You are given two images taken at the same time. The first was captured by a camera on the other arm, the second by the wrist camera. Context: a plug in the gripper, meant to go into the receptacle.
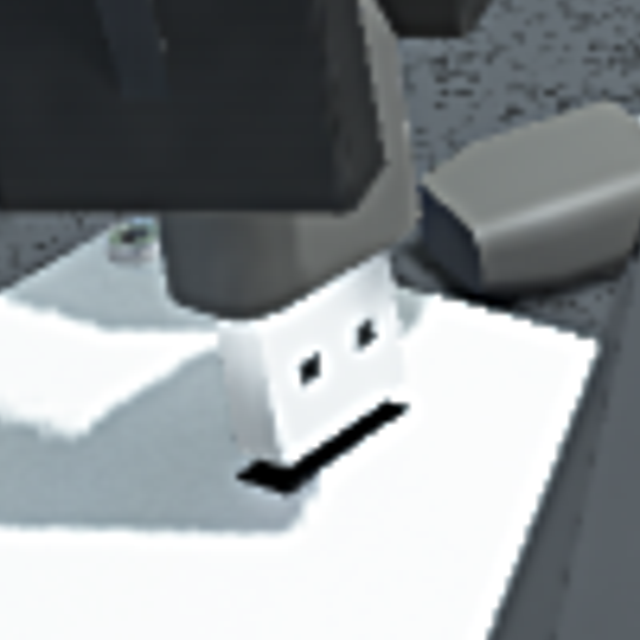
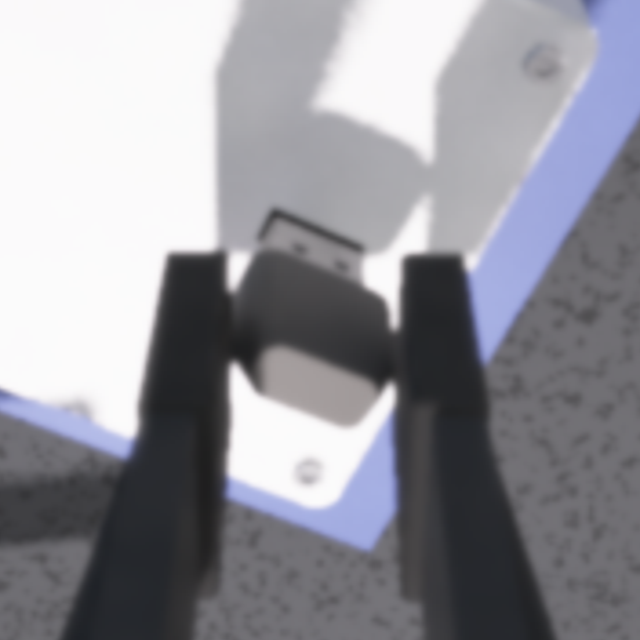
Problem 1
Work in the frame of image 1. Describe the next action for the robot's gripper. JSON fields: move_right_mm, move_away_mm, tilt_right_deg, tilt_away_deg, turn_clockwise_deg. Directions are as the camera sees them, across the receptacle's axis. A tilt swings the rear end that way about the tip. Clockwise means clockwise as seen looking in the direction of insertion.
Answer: {"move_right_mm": -0.2, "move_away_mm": -0.2, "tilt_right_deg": -1, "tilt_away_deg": 0, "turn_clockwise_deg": 0}
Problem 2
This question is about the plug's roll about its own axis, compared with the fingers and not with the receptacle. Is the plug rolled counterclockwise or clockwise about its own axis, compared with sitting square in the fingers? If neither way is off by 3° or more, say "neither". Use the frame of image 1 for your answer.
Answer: clockwise
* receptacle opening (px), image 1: [325, 441]
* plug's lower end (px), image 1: [324, 418]
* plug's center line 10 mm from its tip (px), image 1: [302, 286]
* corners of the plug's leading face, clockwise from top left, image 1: [235, 452], [360, 370], [410, 385], [286, 469]
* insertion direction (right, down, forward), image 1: [0.06, 0.90, 0.43]
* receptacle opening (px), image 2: [310, 243]
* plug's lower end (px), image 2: [312, 250]
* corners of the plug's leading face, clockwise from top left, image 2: [274, 215], [365, 254], [349, 284], [259, 246]
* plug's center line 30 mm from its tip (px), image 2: [313, 384]
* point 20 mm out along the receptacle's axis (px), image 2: [310, 325]
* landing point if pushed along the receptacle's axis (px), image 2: [312, 244]
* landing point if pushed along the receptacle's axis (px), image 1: [328, 440]
